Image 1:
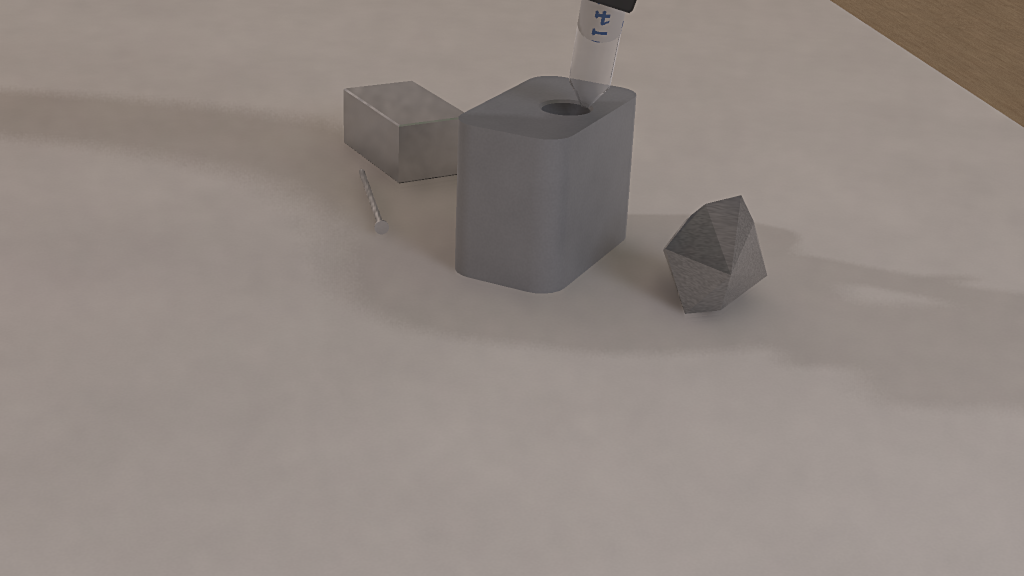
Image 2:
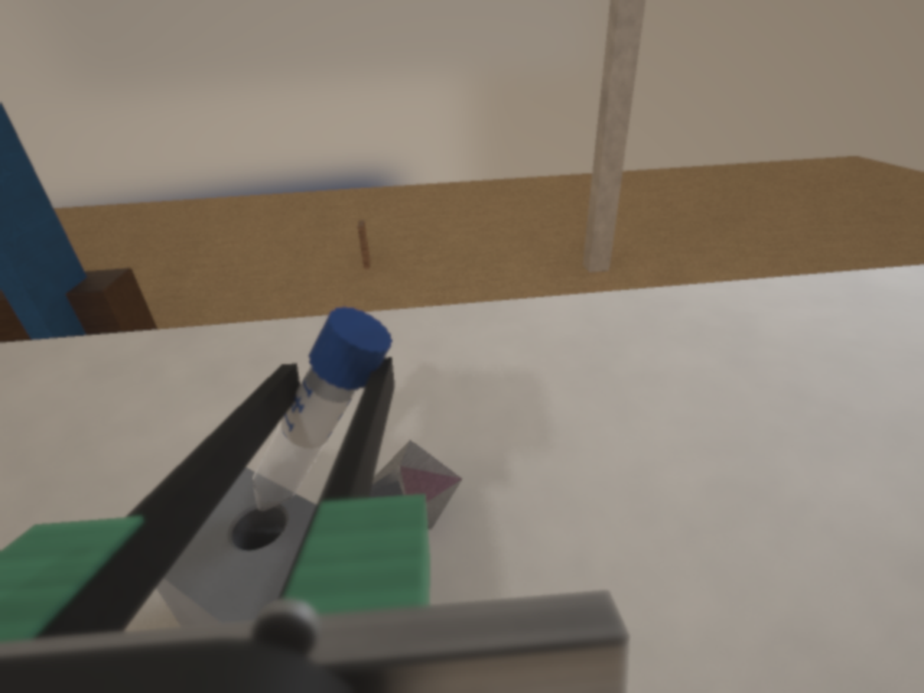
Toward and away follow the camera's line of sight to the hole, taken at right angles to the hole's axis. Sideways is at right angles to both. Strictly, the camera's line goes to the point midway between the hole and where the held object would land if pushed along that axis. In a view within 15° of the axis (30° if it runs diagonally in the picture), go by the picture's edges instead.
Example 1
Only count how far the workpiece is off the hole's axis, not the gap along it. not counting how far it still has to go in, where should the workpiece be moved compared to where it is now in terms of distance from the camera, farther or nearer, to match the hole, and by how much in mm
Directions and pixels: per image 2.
nearer, 5.9 mm
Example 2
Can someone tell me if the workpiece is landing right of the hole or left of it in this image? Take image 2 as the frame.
It's landing right of it.
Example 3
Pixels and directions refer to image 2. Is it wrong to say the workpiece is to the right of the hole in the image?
No
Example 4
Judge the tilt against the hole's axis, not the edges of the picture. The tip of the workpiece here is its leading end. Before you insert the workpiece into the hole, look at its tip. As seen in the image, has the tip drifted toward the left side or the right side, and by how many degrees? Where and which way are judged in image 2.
The left side, 27 degrees
